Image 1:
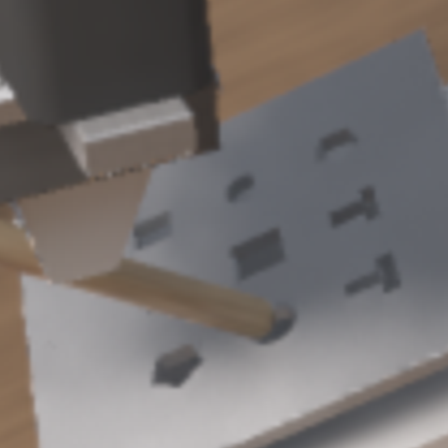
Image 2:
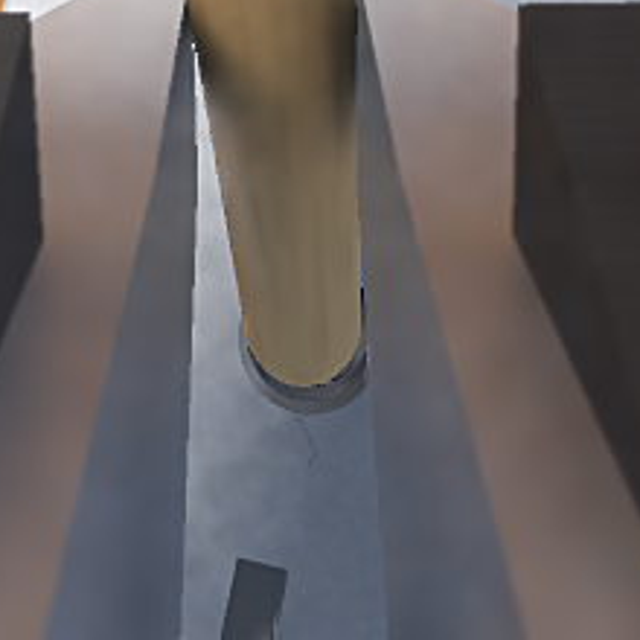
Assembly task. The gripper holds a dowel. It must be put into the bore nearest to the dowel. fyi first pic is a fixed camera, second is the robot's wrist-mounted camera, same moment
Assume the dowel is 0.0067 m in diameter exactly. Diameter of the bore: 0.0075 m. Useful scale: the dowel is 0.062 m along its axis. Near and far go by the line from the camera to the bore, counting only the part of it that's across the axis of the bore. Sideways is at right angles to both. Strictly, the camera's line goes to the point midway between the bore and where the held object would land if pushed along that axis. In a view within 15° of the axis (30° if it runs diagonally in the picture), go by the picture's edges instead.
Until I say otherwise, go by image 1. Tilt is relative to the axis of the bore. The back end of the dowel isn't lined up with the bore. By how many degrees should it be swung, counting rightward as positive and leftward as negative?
+34.1°

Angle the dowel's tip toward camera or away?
toward
